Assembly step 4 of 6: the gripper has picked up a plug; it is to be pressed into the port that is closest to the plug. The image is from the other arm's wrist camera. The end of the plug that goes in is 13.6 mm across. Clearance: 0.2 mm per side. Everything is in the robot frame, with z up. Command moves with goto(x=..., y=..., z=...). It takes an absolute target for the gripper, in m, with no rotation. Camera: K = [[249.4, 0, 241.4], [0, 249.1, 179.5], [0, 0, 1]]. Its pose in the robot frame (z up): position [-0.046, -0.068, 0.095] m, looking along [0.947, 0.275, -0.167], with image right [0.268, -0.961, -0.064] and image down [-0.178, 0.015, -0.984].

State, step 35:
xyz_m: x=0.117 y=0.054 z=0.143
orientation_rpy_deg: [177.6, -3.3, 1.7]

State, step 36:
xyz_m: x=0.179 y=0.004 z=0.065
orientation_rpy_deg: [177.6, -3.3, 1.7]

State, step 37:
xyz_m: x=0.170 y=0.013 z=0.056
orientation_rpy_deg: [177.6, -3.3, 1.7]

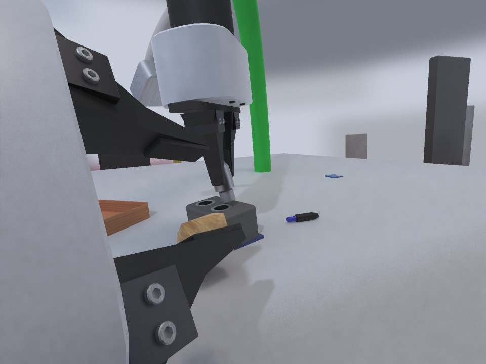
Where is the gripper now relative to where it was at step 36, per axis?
x=-0.009 y=0.009 z=-0.009

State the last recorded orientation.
[177.6, -3.3, 1.7]

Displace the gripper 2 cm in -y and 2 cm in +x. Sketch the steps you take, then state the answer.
Now at x=0.170 y=0.013 z=0.056
Move by x=0.020 y=-0.020 z=0.000
x: 0.170 + 0.020 = 0.190
y: 0.013 - 0.020 = -0.007
z: 0.056 + 0.000 = 0.056
So: goto(x=0.190, y=-0.007, z=0.056)
